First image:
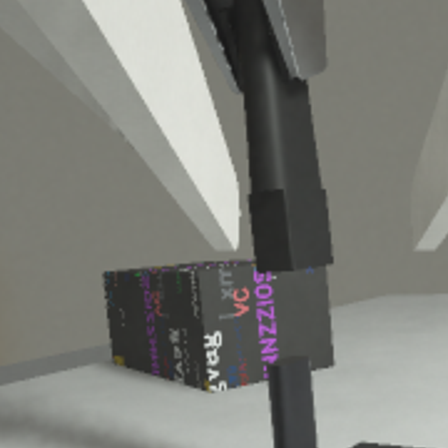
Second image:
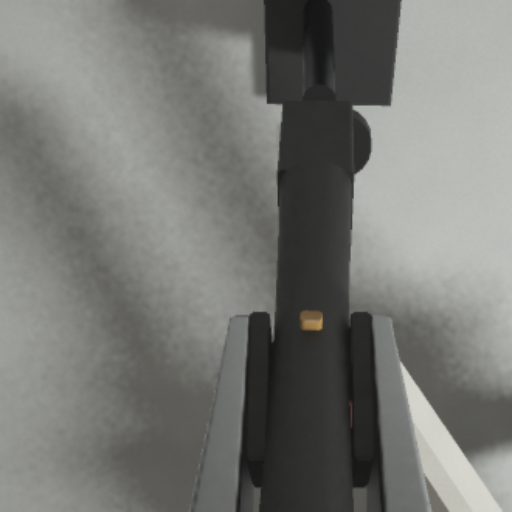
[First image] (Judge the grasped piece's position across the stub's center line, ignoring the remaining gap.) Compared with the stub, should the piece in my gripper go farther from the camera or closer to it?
It should go closer to the camera.
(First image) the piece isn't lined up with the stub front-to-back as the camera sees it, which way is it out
back, away from the camera
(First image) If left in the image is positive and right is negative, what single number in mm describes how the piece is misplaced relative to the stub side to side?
-4 mm
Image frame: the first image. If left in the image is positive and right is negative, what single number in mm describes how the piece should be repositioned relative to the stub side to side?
+4 mm
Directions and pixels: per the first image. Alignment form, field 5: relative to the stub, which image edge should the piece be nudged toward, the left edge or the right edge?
Left edge
